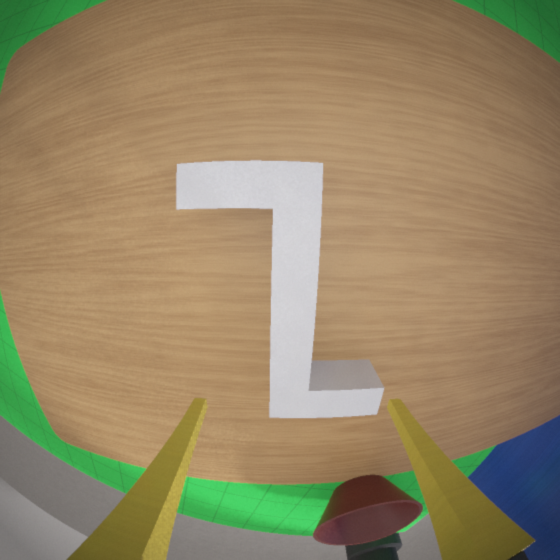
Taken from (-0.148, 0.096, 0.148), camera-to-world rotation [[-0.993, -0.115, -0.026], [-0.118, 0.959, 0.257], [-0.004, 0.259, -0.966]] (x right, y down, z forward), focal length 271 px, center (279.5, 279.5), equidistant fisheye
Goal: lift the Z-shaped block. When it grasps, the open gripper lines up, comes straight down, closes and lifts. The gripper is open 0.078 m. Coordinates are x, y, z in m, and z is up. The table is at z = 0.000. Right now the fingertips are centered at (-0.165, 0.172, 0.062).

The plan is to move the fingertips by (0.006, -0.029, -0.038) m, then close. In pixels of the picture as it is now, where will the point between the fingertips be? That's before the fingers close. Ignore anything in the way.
(292, 308)

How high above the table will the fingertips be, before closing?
0.024 m

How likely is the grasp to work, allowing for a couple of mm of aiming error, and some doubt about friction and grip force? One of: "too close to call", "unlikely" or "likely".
likely

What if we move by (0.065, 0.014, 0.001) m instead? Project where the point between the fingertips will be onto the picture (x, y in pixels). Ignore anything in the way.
(152, 408)

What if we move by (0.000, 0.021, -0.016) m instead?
(291, 417)

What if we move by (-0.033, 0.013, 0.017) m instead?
(375, 455)

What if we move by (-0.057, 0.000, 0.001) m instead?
(420, 408)

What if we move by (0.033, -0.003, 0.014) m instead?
(212, 416)

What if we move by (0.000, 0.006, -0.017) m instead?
(296, 392)

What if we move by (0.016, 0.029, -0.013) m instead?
(257, 428)

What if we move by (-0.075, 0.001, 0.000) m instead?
(447, 406)
